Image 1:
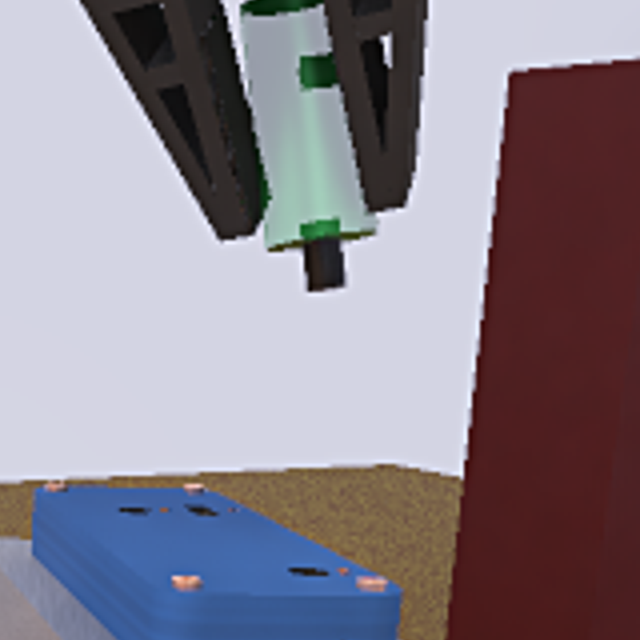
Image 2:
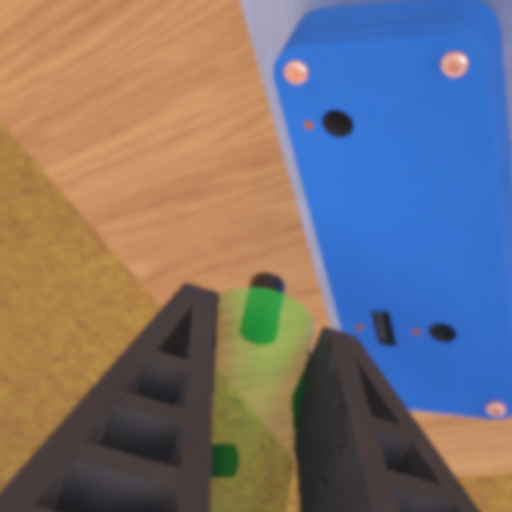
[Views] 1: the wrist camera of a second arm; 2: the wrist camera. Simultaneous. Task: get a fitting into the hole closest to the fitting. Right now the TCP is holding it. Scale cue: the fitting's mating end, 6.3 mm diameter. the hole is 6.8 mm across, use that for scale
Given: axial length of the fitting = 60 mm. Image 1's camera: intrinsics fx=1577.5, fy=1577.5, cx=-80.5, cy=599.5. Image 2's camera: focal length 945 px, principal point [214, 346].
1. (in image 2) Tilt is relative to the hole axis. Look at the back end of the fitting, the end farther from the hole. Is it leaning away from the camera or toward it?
Away
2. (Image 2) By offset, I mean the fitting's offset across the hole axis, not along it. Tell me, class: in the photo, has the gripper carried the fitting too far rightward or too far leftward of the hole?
It has carried it too far rightward.
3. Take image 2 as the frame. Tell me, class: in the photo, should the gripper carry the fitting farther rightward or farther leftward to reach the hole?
It should carry it farther leftward.
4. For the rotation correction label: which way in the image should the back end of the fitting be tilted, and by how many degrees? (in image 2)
Left, 12°
